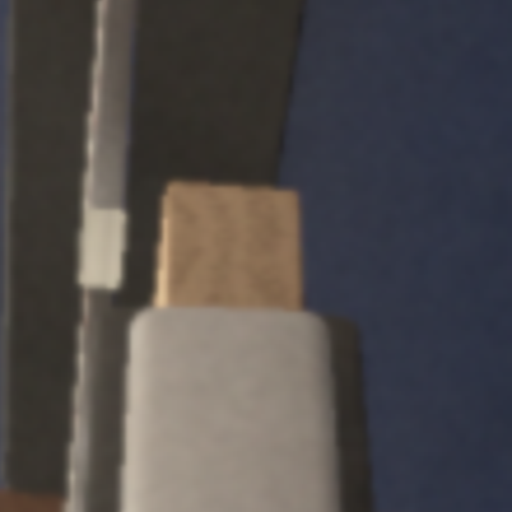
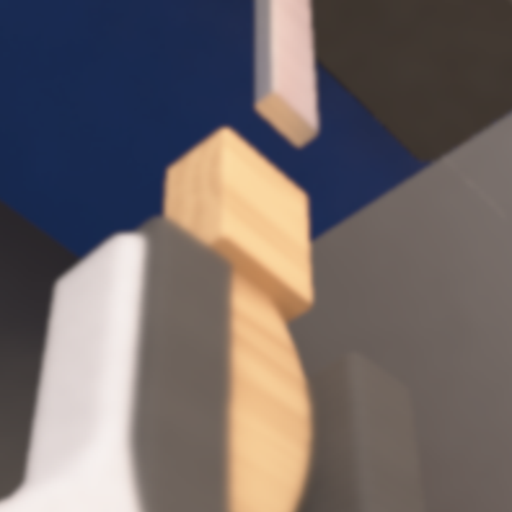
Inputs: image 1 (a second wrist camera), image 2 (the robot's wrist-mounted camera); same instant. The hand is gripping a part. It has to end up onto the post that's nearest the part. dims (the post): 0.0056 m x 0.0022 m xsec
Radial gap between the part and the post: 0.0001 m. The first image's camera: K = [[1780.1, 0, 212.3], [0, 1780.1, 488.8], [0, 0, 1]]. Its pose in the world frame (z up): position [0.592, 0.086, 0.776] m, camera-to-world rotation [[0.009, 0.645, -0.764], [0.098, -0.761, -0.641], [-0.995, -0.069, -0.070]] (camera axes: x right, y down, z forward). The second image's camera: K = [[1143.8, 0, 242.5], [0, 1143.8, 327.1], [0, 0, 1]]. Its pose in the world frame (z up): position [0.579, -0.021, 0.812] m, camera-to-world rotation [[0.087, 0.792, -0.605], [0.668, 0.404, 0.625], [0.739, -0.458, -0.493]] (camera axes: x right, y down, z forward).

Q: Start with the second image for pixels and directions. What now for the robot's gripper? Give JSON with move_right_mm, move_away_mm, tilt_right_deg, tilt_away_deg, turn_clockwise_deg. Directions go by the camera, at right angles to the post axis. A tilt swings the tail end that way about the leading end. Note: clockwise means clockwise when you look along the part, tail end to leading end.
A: {"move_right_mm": 4.1, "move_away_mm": -5.3, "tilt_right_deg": 0, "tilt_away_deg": -1, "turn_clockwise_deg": 0}
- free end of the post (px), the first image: (101, 248)
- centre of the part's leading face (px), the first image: (224, 259)
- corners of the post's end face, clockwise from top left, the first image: (84, 207), (125, 210), (119, 288), (79, 285)
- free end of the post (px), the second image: (286, 119)
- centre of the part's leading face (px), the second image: (237, 183)
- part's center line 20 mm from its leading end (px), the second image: (236, 362)
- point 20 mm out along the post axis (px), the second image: (292, 292)
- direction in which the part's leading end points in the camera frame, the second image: [0.00, -0.74, 0.68]
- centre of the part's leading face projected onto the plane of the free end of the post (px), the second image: (237, 171)
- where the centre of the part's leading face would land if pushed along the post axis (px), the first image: (224, 240)
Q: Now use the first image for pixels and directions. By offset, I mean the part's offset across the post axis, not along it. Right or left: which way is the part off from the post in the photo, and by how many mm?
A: Right, 7 mm
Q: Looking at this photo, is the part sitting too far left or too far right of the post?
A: It's sitting too far right.
